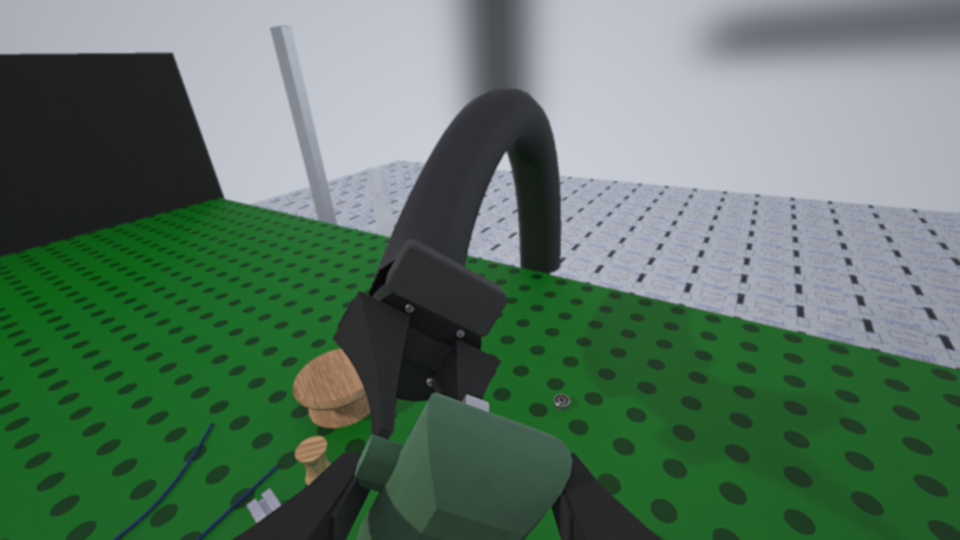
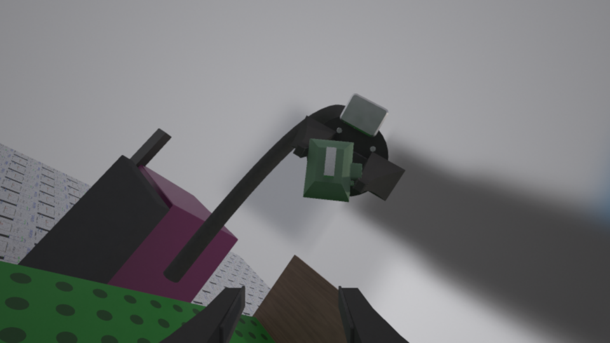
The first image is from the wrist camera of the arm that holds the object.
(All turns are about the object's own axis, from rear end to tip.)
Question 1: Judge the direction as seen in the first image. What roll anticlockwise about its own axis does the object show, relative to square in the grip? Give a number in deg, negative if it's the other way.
-25
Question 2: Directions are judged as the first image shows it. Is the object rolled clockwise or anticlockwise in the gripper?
Clockwise
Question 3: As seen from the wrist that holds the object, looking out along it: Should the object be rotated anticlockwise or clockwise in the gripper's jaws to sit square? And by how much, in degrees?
25° anticlockwise
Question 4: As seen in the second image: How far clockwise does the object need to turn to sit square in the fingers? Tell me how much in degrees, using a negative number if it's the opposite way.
25
